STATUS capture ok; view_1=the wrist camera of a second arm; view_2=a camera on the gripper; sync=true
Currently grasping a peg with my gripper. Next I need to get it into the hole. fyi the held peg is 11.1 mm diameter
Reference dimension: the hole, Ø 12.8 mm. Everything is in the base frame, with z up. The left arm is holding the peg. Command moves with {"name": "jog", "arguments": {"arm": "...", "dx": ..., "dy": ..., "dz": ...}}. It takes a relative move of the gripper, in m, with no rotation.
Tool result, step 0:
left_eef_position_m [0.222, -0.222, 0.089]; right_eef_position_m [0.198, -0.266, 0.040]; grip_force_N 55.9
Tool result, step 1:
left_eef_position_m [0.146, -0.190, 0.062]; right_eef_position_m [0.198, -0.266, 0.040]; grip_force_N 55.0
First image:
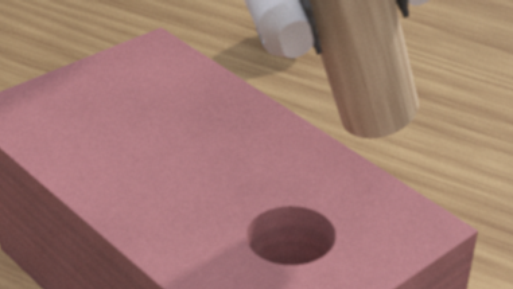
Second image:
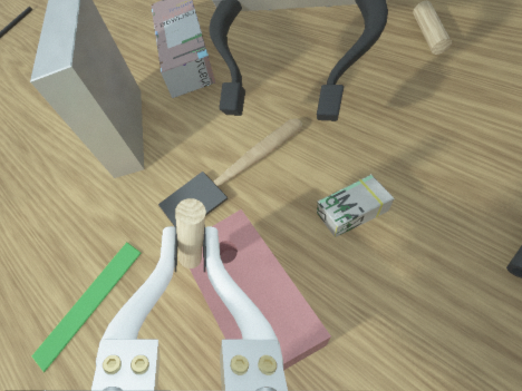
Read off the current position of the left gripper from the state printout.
[0.146, -0.190, 0.062]
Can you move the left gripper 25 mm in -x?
{"name": "jog", "arguments": {"arm": "left", "dx": -0.025, "dy": 0.000, "dz": 0.000}}
